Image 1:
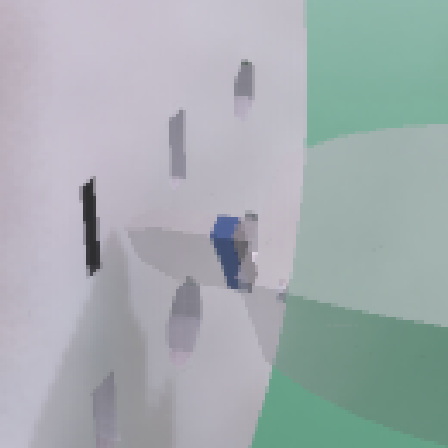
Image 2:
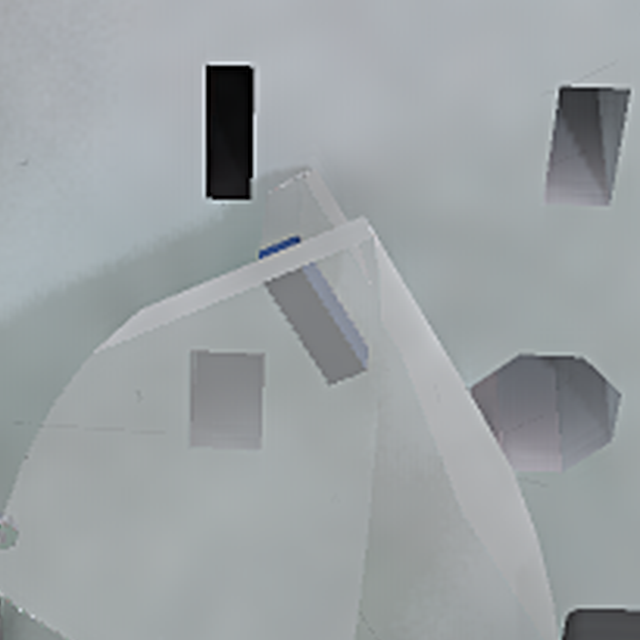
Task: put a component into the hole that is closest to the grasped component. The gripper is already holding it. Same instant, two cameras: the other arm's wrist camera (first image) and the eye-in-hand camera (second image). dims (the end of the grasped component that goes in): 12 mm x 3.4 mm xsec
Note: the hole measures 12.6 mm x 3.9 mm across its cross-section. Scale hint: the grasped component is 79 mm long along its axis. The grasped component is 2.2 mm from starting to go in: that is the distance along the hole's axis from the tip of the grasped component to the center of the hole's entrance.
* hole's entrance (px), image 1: (91, 227)
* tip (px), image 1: (134, 239)
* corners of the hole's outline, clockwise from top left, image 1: (80, 187), (94, 176), (100, 266), (87, 278)
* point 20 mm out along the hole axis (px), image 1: (239, 247)
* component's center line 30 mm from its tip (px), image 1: (349, 272)
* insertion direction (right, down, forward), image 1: [-0.96, -0.14, 0.25]
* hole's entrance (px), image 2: (229, 134)
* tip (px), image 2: (324, 202)
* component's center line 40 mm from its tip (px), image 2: (292, 537)
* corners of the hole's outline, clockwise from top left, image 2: (206, 64), (254, 66), (251, 200), (205, 198)
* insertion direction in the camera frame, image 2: [0.05, -0.78, 0.62]
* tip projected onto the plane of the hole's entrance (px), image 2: (324, 187)
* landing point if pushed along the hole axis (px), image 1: (119, 237)
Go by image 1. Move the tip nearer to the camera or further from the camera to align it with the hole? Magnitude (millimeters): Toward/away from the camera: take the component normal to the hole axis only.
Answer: nearer, 9.3 mm
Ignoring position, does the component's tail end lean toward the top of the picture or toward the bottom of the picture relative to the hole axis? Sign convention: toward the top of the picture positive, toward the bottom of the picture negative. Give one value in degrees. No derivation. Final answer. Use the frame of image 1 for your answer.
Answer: -1.0
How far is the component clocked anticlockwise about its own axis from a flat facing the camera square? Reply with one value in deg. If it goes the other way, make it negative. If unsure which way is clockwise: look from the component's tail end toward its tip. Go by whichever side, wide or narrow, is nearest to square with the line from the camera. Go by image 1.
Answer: -32.8
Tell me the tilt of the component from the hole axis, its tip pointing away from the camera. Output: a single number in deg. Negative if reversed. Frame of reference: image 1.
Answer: 1.8
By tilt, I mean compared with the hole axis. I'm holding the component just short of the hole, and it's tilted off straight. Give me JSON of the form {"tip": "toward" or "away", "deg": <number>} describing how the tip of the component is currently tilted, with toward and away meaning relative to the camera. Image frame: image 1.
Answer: {"tip": "away", "deg": 1.8}
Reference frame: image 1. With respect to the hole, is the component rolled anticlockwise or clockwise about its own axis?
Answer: anticlockwise
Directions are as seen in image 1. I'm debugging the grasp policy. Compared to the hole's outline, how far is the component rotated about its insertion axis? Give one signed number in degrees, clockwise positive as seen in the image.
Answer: -30.4°
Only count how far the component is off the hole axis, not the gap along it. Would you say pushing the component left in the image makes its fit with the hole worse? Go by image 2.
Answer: No
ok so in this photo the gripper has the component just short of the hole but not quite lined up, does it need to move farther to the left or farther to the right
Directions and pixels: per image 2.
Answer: farther to the left
